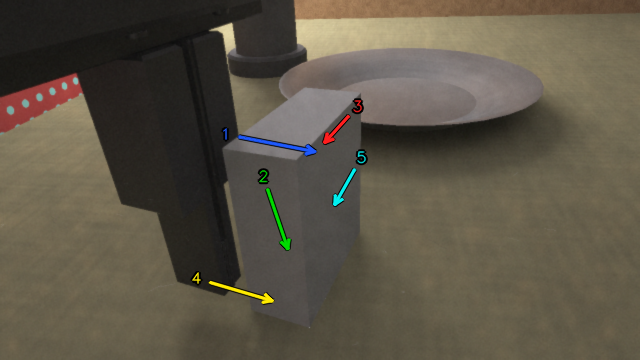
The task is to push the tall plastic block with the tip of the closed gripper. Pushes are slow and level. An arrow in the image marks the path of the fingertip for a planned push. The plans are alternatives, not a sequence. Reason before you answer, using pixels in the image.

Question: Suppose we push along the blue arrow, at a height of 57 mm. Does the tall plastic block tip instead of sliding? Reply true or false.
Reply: Center of mass: [307, 199]
Path: [239, 137] to [314, 151]
The push is 57 mm up, and the edge of the base is 13 mm past the center of mass.
Tipping takes table friction over about 0.2, and most tables have more.
Answer: true

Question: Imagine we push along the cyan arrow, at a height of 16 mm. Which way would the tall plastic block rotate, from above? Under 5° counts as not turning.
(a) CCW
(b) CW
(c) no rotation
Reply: Center of mass: [307, 199]
Path: [354, 169] to [334, 204]
Looking along the push, its line passes 3 mm left of the center of mass.
That leaves almost no lever to turn it.
Answer: c
